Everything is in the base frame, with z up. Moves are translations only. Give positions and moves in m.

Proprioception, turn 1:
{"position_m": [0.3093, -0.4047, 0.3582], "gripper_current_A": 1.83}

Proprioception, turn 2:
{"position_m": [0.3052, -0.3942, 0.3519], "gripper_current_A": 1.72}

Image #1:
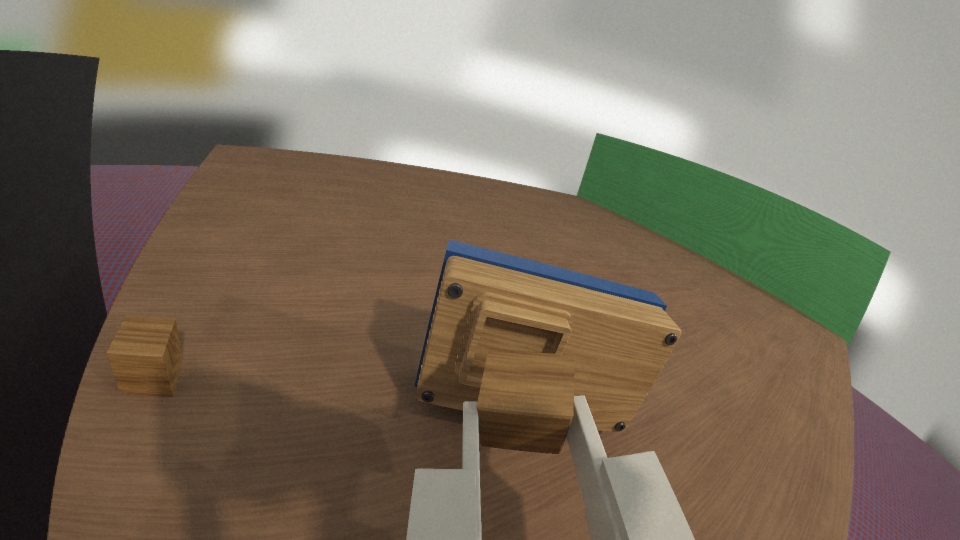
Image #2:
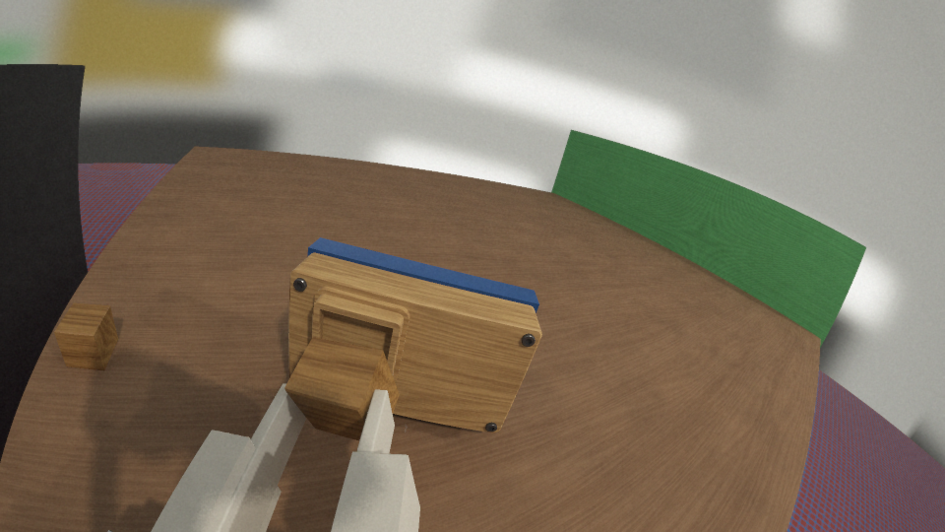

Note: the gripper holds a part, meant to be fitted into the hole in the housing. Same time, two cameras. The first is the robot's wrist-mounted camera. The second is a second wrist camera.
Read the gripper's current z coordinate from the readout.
0.3519
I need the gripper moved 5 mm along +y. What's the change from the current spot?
[0.0000, 0.0050, 0.0000]
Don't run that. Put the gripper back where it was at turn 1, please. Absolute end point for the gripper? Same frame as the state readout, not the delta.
[0.3093, -0.4047, 0.3582]
